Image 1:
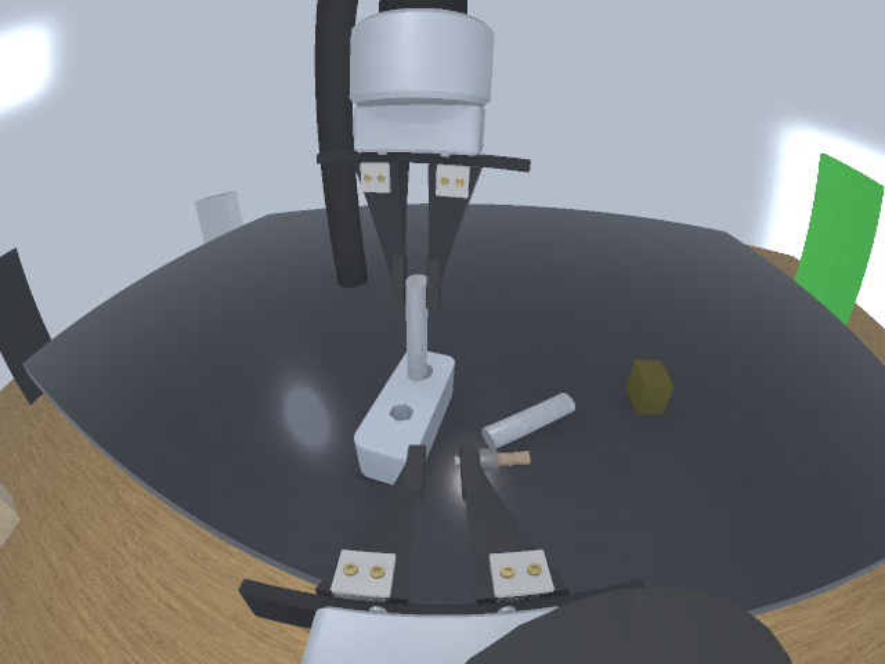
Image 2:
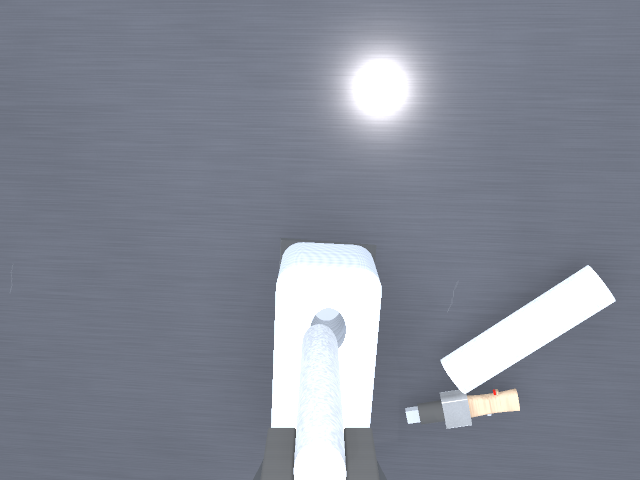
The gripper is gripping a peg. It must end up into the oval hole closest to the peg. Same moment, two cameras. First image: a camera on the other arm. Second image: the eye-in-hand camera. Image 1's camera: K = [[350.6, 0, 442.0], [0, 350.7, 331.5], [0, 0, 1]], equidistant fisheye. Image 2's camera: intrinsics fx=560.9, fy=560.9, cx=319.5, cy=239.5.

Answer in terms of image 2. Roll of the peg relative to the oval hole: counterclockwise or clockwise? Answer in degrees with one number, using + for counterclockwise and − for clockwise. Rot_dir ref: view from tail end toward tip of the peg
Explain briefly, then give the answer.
Across its tip, its midline runs from x=302, y=347 to x=337, y=345
Matched to the oval hole, that would run from x=302, y=345 to x=337, y=347
So it's rolled about 7° counterclockwise
So: 7
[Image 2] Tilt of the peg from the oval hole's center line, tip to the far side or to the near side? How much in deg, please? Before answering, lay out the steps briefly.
If it were straight, the peg would be seen about 26° from end-on
It's seen about 26° from end-on
Its tail end leans 26 - 26 = 0°
So: 0°
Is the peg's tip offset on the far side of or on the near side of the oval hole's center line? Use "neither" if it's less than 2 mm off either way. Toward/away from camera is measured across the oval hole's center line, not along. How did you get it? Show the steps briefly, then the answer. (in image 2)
Image 2: tip at x=319, y=346, oval hole at x=328, y=330
Image 1: tip at x=417, y=373, oval hole at x=423, y=371
Let g be the gap along the axis, d the offset away from image 2's camera, and s the offset to the right in image 2
s ≈ -3.3 mm
In image 2 it looks 6.0 mm out along the axis: 0.42 g + 0.91 d + 0.02 s = 6.0
In image 1 it looks -1.2 mm out along the axis: 0.77 g - 0.62 d - 0.16 s = -1.2
Solving: g = 2.3 mm, d = 5.6 mm
So: Far side
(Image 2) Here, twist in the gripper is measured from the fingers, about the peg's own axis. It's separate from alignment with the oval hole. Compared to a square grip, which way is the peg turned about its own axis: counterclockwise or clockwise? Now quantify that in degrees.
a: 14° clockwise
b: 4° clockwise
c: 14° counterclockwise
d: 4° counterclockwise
d
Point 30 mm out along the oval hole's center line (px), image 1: x=423, y=338
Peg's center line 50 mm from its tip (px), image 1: x=416, y=314
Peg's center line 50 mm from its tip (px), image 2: x=319, y=419
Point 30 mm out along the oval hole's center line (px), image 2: x=329, y=367
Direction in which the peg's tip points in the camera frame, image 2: [0.00, -0.27, 0.96]
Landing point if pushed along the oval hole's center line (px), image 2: x=319, y=343
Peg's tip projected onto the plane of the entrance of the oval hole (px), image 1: x=417, y=375
